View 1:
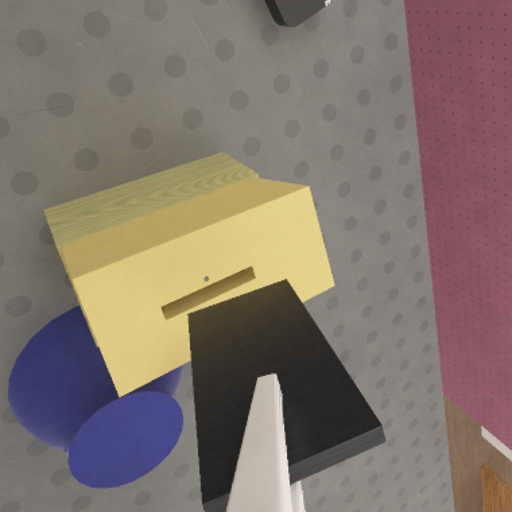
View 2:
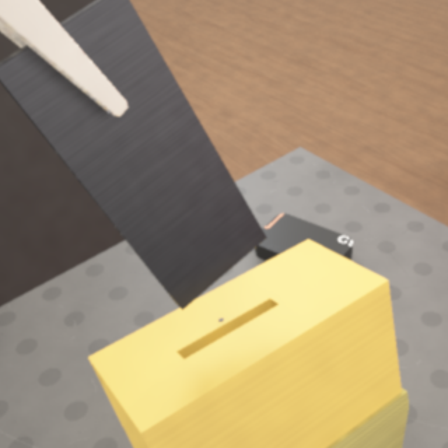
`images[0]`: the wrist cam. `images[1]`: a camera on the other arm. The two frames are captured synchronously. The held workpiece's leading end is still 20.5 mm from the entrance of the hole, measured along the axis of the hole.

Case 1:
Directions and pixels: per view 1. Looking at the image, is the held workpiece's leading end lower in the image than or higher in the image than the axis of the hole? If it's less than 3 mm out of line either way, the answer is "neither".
neither
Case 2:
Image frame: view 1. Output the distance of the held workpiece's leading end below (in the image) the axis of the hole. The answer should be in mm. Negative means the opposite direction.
-1.9
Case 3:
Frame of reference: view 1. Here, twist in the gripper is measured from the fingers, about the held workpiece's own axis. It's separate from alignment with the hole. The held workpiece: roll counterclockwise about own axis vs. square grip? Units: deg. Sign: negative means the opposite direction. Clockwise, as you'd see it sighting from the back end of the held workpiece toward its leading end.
0
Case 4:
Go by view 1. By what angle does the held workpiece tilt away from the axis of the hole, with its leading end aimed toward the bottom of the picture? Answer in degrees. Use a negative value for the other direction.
-4
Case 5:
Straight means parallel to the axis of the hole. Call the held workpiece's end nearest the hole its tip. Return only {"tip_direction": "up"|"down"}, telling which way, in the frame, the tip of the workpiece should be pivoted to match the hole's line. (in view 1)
{"tip_direction": "down"}
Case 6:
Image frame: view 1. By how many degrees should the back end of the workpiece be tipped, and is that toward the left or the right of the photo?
15°, toward the right.
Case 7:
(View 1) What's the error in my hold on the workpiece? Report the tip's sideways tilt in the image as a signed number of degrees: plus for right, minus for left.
15°
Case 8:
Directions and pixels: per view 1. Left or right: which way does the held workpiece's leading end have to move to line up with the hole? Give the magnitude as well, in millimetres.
left, 3.7 mm
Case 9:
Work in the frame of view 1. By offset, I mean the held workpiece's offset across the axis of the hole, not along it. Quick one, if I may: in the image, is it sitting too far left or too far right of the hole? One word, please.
right
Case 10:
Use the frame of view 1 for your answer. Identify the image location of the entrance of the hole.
(210, 291)
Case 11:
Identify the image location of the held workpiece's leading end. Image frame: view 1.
(239, 300)
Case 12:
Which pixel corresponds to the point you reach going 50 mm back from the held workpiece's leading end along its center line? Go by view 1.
(265, 376)
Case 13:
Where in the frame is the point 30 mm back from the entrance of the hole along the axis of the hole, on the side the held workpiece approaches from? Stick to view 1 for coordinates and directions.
(240, 316)
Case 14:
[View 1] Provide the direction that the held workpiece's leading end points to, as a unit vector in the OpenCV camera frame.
[-0.27, -0.17, 0.95]
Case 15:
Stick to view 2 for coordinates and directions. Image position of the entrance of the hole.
(229, 327)
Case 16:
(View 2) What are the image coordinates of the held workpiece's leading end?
(223, 271)
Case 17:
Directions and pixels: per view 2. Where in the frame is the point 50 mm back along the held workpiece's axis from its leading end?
(138, 145)
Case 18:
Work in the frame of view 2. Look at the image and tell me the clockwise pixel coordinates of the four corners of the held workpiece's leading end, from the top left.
(177, 305), (260, 234), (267, 238), (182, 310)
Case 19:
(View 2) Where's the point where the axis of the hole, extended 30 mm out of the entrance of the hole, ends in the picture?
(205, 252)
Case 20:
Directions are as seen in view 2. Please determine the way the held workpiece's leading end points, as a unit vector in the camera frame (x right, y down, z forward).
[0.38, 0.68, 0.63]
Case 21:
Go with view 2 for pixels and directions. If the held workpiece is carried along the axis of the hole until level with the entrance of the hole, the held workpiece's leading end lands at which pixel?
(238, 320)
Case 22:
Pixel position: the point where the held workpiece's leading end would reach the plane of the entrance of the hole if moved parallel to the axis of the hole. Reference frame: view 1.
(219, 285)
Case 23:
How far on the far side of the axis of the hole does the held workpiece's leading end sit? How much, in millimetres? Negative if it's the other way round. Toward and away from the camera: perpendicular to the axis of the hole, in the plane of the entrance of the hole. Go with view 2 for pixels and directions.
2.2
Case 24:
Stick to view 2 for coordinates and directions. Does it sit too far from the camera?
Yes.
